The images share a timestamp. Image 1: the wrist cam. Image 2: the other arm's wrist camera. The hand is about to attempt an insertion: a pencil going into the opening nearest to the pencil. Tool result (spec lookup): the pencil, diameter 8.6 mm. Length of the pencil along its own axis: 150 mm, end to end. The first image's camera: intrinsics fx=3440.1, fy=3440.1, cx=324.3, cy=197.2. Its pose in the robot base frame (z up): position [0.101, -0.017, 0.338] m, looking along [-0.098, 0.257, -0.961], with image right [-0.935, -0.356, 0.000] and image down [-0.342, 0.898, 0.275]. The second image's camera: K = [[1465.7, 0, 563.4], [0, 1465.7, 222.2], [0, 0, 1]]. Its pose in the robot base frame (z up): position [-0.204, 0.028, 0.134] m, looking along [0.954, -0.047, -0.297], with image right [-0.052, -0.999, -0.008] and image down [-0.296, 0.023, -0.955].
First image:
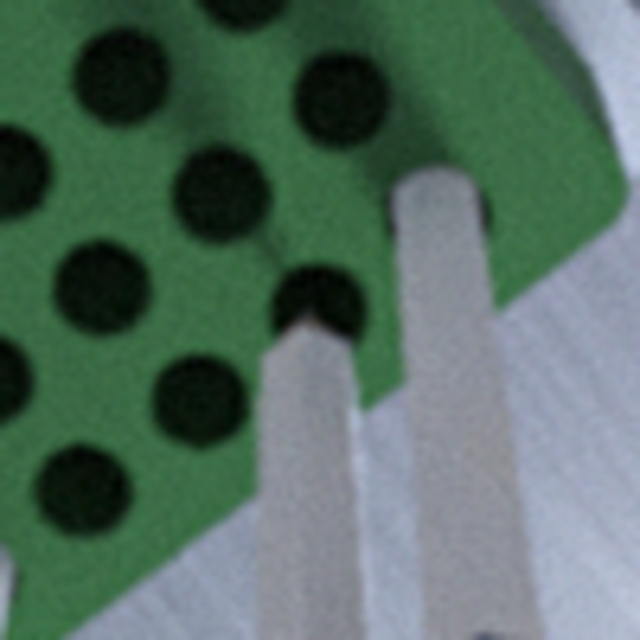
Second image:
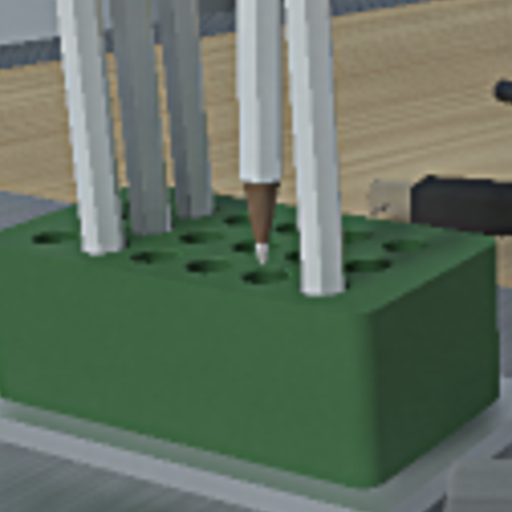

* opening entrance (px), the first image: (317, 310)
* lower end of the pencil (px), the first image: (307, 321)
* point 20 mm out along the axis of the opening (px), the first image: (316, 382)
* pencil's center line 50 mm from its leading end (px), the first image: (311, 489)
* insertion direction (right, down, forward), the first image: [0.00, -0.28, 0.96]
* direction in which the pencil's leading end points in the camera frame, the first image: [-0.01, -0.22, 0.98]
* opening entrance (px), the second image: (266, 275)
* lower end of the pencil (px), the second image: (262, 263)
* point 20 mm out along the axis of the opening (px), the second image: (258, 175)
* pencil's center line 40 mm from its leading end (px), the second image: (260, 60)
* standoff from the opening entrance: 2 mm
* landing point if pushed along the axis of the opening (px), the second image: (263, 274)
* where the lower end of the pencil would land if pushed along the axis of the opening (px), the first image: (307, 314)
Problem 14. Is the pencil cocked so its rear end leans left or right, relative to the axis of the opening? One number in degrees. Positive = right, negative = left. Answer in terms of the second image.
3
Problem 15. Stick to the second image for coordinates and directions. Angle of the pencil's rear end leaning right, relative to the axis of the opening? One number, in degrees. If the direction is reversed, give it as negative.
3
